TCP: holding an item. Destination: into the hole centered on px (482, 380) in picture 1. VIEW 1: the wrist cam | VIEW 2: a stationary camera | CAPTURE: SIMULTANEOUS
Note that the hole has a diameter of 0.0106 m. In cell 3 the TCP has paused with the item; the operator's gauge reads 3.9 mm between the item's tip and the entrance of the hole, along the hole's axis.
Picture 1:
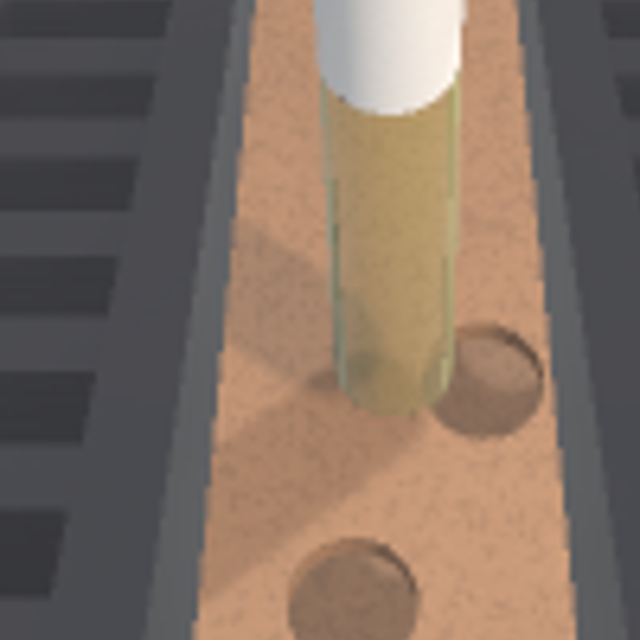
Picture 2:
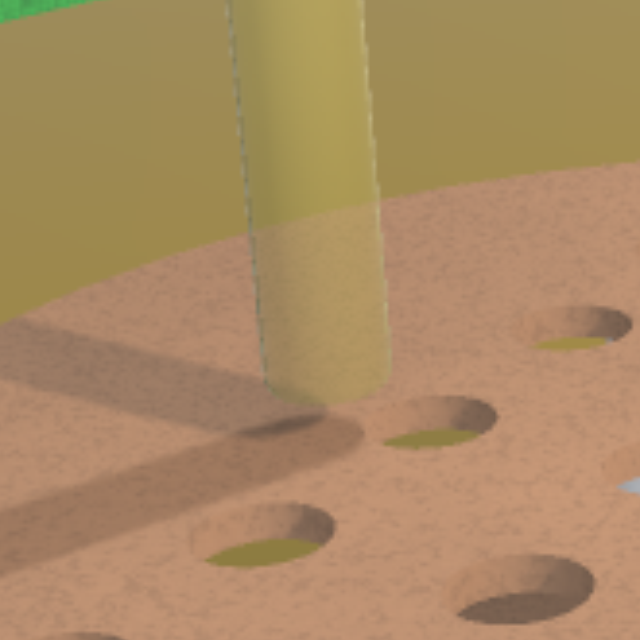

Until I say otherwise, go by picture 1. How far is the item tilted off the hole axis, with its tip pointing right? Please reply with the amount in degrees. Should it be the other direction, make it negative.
0

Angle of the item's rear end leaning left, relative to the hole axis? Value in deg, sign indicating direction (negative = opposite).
0

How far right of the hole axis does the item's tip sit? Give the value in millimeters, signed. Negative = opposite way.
-7.5

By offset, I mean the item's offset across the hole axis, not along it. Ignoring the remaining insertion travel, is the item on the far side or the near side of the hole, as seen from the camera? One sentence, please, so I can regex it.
It is on the near side.

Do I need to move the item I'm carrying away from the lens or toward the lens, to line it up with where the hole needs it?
I need to move it away from the lens.

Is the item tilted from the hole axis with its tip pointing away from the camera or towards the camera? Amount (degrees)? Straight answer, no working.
towards, 1°
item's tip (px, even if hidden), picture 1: [393, 366]
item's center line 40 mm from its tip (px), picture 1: [389, 97]
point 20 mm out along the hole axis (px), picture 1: [489, 264]
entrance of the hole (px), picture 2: [430, 421]
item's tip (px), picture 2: [329, 384]
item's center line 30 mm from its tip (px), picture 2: [295, 11]
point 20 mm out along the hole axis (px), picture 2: [412, 181]
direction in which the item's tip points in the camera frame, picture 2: [0.03, 0.96, 0.27]
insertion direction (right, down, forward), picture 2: [0.02, 0.96, 0.29]
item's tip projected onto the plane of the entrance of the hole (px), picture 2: [333, 429]
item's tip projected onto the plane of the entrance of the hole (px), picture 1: [393, 387]

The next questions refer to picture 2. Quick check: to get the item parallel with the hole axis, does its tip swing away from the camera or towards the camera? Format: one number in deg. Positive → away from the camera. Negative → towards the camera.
1

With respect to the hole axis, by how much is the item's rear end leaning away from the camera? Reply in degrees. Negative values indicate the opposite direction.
1
